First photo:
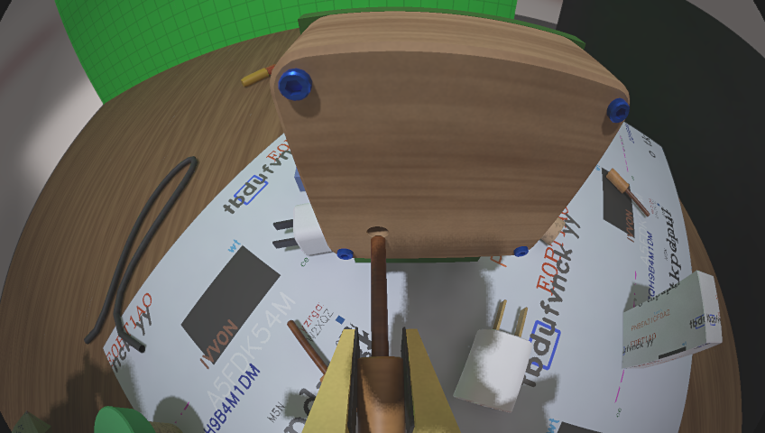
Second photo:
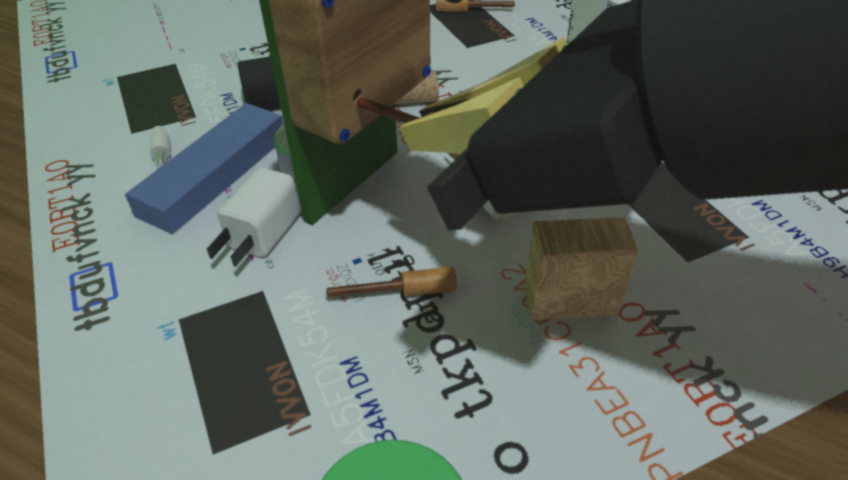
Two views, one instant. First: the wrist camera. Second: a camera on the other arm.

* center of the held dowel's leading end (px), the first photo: (378, 237)
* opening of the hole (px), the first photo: (377, 232)
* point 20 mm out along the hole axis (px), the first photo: (375, 301)
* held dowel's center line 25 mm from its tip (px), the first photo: (379, 324)
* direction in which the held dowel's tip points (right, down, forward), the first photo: [-0.02, -0.82, 0.57]
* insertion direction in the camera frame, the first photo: [0.02, -0.83, 0.56]
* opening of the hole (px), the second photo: (357, 96)
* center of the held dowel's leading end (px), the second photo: (358, 101)
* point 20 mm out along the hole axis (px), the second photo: (396, 111)
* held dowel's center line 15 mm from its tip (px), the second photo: (388, 112)
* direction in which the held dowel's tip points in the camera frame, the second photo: [-0.84, -0.37, 0.39]
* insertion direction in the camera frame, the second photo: [-0.82, -0.40, 0.41]
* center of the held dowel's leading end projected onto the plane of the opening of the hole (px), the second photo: (358, 101)
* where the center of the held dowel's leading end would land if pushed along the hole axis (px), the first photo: (378, 237)

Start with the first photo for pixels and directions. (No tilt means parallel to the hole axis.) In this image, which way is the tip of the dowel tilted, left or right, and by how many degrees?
Left, 2 degrees

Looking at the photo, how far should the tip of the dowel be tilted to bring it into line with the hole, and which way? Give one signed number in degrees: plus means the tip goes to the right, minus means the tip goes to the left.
2°

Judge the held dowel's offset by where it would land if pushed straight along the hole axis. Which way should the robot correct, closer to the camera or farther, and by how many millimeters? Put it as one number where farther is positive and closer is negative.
-3 mm

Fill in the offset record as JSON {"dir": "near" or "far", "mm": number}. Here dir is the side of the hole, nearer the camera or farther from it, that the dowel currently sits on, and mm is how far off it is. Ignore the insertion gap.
{"dir": "far", "mm": 3}

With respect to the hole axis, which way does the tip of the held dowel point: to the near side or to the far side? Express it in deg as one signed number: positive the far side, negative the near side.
1

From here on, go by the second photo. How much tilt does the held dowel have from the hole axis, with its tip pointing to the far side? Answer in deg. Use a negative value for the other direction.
-1

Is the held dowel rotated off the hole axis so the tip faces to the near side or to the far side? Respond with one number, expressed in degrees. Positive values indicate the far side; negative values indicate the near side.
-1
